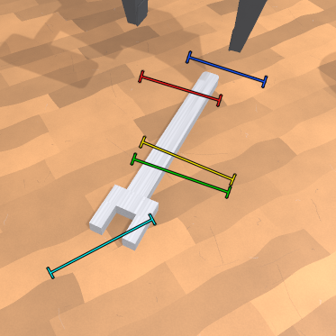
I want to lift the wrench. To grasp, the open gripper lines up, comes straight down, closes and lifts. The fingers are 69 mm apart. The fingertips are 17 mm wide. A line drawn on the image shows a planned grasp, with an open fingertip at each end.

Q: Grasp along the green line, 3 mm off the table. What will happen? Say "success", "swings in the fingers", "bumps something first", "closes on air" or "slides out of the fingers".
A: success
